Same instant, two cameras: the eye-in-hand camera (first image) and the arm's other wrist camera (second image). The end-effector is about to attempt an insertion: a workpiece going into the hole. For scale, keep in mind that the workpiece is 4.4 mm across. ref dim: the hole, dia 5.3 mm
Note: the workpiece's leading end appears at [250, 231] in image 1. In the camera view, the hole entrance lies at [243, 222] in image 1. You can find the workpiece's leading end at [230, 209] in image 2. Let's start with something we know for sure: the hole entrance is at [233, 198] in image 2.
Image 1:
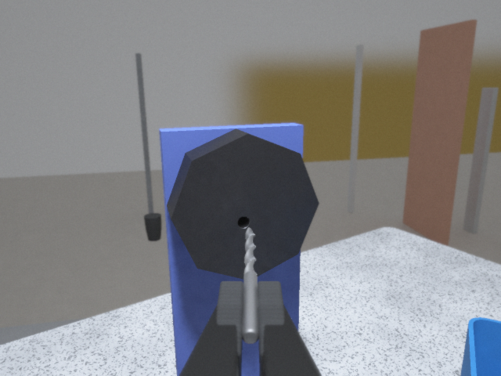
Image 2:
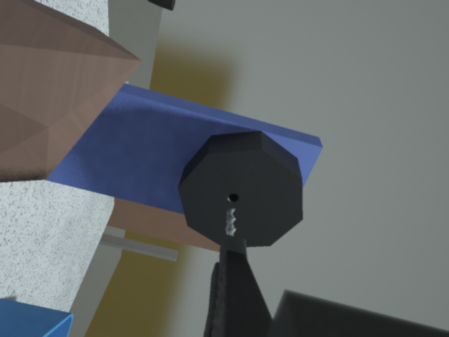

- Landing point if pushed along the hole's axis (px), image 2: [231, 197]
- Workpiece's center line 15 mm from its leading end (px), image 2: [230, 222]
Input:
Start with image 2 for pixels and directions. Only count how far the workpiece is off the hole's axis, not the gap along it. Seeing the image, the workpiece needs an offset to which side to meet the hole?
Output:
The right
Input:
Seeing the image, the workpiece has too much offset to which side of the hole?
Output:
The left
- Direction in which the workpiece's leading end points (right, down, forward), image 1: [0.00, -0.28, 0.96]
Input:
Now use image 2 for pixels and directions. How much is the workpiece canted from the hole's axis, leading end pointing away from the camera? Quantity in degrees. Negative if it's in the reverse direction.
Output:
17
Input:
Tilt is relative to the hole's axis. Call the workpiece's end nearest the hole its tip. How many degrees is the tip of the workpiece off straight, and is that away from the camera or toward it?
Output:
17°, away from the camera
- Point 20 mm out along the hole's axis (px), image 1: [257, 238]
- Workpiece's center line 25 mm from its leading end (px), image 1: [250, 258]
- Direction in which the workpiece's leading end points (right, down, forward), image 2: [0.00, -0.28, 0.96]
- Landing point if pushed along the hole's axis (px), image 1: [244, 224]
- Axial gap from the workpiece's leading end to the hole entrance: 9.6 mm
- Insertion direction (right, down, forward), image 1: [-0.29, -0.25, 0.93]
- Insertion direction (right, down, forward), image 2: [0.06, -0.54, 0.84]
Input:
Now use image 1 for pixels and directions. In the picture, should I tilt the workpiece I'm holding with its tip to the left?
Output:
Yes
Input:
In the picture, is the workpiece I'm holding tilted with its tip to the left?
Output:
No
